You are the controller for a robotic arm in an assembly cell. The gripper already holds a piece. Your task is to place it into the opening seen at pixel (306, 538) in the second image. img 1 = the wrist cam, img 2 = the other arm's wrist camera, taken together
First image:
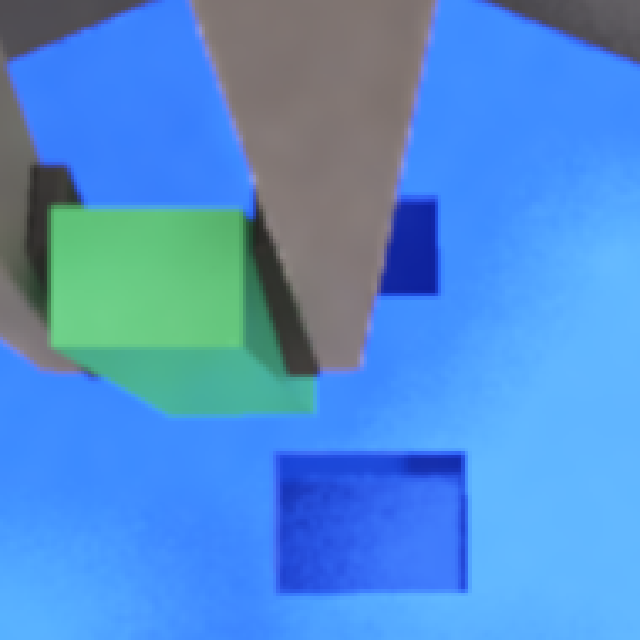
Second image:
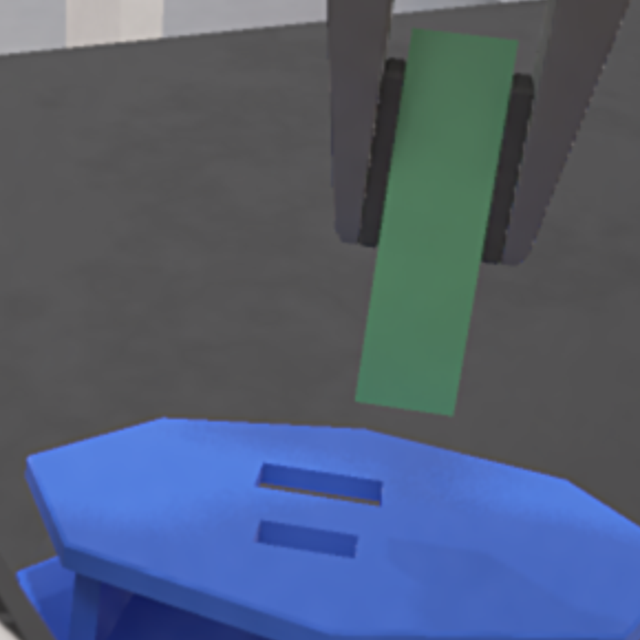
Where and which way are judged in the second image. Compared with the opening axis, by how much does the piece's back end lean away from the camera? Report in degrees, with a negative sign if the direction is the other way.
0
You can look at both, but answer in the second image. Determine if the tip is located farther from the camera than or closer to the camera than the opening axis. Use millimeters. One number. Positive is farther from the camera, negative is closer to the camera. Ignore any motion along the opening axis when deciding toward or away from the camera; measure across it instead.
11.5
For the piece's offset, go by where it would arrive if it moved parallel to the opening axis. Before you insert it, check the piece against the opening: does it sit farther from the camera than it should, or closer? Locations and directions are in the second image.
Farther
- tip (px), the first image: x=242, y=363
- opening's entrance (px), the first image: x=369, y=246
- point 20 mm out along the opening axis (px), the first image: x=347, y=199
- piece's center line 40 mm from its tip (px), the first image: x=150, y=280
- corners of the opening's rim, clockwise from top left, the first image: x=300, y=195, x=438, y=195, x=438, y=296, x=300, y=297
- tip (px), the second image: x=404, y=401
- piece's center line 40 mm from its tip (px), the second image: x=461, y=48
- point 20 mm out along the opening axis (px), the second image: x=332, y=366
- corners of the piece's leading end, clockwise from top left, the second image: x=357, y=386, x=451, y=400, x=453, y=416, x=354, y=401
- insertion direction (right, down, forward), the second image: [-0.12, 0.95, 0.27]
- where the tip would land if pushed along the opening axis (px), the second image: x=384, y=520
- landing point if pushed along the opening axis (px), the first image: x=266, y=385
